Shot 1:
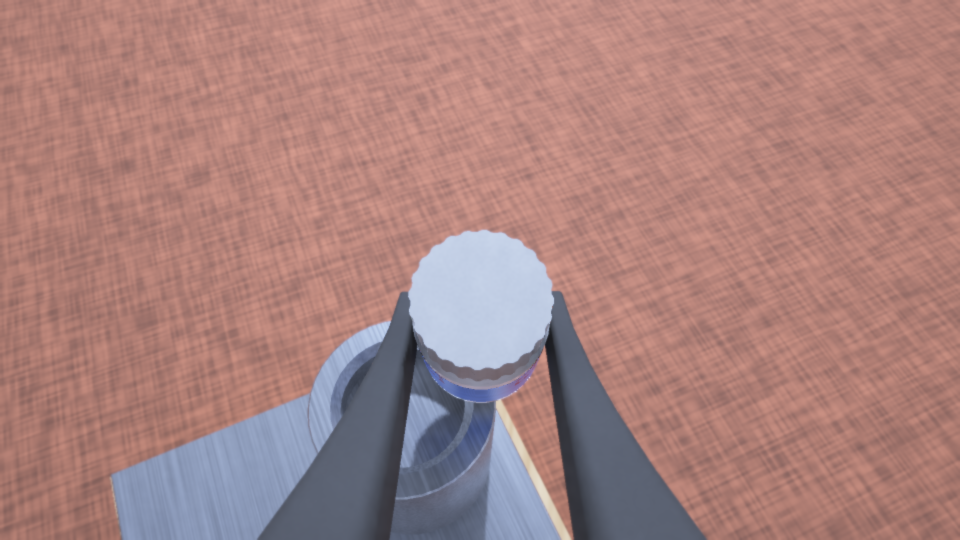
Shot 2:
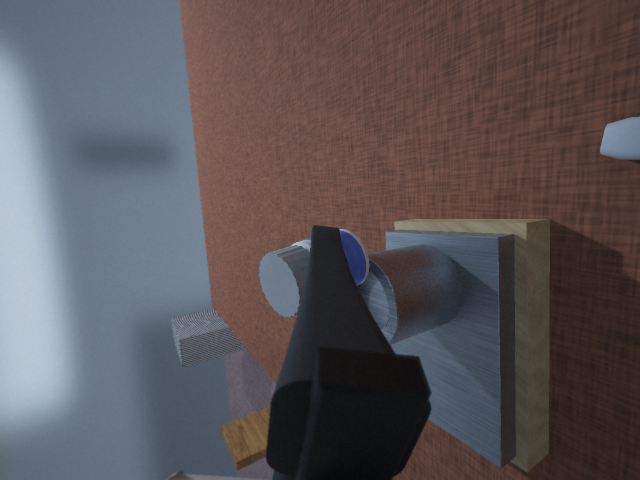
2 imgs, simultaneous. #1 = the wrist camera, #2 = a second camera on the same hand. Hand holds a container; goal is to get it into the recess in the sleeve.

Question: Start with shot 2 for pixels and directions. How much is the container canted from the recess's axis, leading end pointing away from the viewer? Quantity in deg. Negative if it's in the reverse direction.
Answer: +9

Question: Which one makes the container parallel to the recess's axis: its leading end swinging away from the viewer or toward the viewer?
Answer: Toward

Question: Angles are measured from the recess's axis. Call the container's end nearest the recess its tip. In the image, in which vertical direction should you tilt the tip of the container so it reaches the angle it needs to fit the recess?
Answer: Down

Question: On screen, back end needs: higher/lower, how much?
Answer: Higher, 9°
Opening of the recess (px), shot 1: x=402, y=402
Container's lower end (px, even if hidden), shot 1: x=481, y=345
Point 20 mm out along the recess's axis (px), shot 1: x=393, y=367
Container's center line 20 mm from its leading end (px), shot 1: x=481, y=324
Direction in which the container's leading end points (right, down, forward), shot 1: [0.00, 0.32, 0.95]
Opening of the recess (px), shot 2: x=364, y=301
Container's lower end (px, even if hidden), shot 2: x=348, y=256
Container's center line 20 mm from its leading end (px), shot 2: x=316, y=269
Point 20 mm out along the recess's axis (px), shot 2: x=327, y=311
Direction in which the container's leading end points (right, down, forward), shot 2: [0.73, -0.24, 0.64]
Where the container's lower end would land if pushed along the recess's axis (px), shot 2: x=356, y=255
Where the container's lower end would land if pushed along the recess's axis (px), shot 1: x=480, y=354
